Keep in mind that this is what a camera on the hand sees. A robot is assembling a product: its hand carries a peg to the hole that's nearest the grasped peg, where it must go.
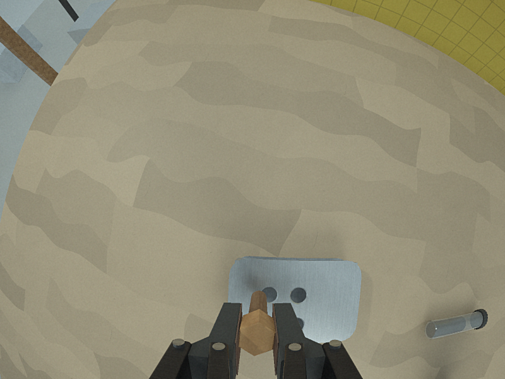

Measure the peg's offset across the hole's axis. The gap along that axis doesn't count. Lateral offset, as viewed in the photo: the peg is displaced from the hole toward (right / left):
Left
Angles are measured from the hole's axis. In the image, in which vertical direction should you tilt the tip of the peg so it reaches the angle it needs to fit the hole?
Down
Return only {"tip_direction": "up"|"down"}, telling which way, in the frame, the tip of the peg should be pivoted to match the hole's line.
{"tip_direction": "down"}
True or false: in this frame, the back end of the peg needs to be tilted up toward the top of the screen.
True
